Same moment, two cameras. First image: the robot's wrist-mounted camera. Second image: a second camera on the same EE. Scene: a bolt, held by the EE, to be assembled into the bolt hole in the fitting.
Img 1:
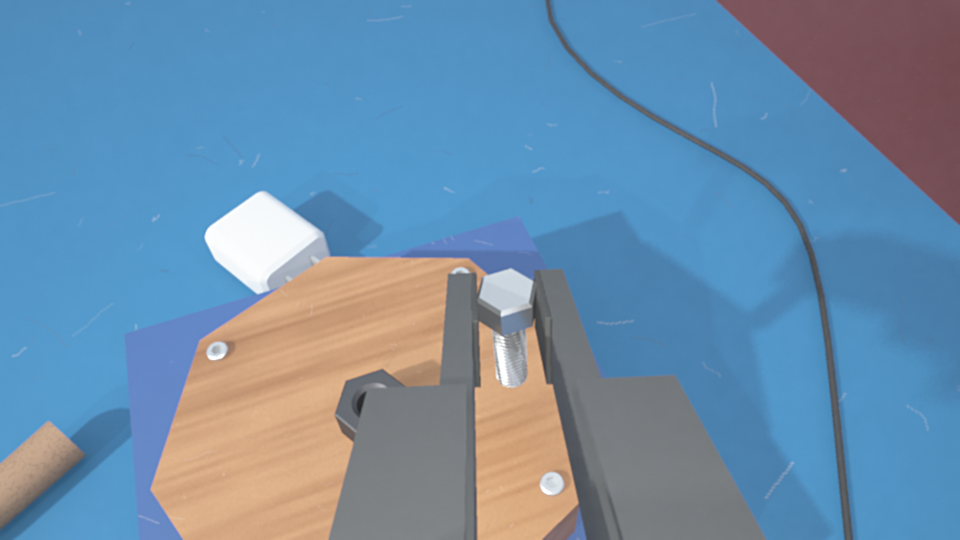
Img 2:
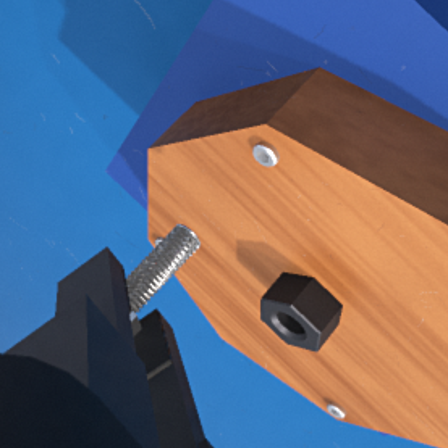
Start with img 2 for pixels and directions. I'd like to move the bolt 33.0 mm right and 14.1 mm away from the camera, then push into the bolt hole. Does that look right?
Not yet. Swing the bolt's back end 5° towards the camera, pivoting on its tip. Then make that move, and guide it straight in.
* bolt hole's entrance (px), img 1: (372, 401)
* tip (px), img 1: (512, 375)
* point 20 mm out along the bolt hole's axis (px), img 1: (358, 360)
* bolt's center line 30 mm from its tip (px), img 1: (506, 296)
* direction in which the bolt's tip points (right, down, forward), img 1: [0.07, 0.68, 0.73]
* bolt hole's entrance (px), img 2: (288, 326)
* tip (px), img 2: (188, 235)
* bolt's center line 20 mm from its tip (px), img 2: (133, 293)
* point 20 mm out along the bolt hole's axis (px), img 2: (242, 383)
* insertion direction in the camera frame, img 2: [0.66, -0.68, 0.33]
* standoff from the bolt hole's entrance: 5.2 mm
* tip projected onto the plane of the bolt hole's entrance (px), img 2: (201, 221)
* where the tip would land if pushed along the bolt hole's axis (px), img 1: (512, 385)
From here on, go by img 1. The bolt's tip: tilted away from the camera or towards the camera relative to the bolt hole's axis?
towards
